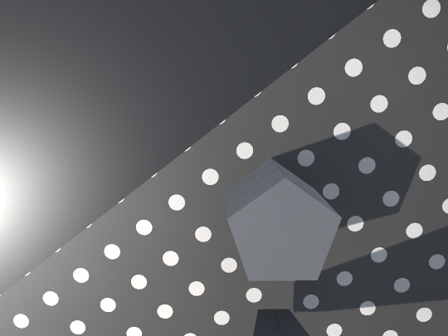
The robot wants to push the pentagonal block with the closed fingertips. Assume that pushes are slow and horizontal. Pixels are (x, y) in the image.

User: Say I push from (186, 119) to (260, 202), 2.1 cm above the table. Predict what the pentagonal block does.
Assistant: It slides along with almost no turn.
